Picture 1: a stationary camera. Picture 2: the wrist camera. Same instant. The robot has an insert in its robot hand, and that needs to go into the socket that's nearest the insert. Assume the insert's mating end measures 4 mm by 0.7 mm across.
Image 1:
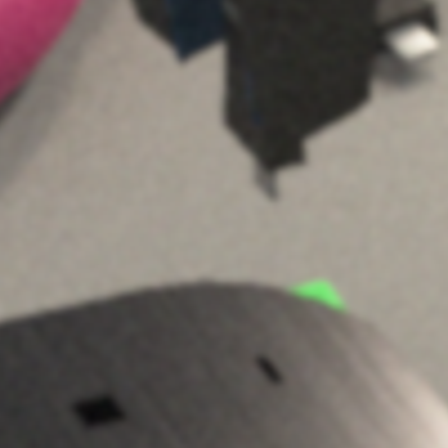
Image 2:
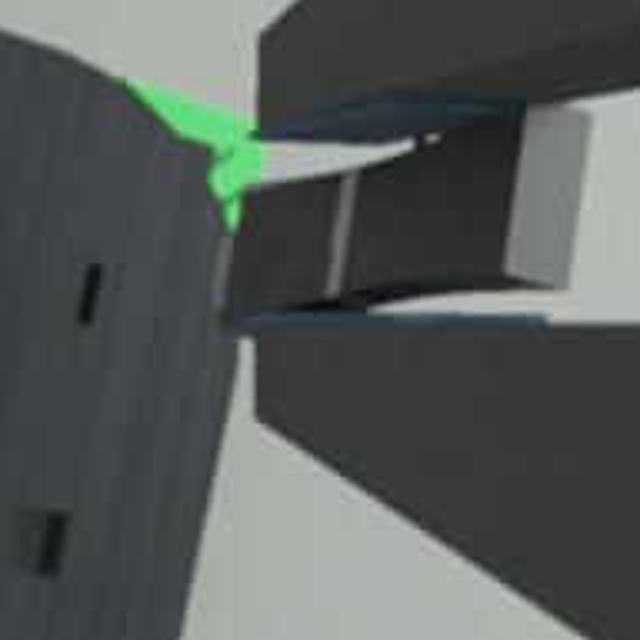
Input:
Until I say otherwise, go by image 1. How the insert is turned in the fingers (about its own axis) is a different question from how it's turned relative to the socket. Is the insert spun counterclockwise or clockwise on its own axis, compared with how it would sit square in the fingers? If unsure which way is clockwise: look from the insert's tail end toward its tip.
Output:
Clockwise
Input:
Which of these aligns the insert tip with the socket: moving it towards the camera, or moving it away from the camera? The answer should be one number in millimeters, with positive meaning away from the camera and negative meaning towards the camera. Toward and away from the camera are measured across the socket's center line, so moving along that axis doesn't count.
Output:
0
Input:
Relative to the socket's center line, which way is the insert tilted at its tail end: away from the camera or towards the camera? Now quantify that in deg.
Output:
Away, 3 degrees
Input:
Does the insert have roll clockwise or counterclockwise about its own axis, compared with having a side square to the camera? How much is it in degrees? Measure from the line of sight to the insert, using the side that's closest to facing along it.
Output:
Unclear from this view: somewhere between 16 degrees counterclockwise and 56 degrees counterclockwise. I'd look again from closer, or from another side.
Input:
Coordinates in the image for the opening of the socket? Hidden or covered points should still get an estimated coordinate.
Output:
(269, 369)
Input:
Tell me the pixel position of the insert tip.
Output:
(266, 191)
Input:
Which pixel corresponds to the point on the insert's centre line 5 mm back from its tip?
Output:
(264, 142)
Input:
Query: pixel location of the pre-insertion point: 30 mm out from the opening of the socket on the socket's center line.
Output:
(265, 92)
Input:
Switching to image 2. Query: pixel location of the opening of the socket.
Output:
(90, 293)
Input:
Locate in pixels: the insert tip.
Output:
(220, 273)
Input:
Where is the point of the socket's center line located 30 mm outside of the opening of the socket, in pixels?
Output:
(301, 265)
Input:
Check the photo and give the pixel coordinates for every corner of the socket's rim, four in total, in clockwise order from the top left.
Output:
(89, 260), (105, 265), (91, 327), (75, 322)
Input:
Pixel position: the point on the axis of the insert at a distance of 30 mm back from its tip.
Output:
(496, 204)
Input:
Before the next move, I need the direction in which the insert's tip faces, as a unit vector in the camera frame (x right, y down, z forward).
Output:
[-0.48, 0.13, 0.87]
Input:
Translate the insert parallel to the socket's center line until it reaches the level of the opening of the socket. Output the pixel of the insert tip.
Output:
(90, 291)
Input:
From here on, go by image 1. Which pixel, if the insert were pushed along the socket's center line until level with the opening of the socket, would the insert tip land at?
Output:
(268, 368)
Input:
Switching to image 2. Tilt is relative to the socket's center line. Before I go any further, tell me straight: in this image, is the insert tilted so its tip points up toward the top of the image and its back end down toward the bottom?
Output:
No
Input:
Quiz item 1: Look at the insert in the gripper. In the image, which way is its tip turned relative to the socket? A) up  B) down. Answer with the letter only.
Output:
B
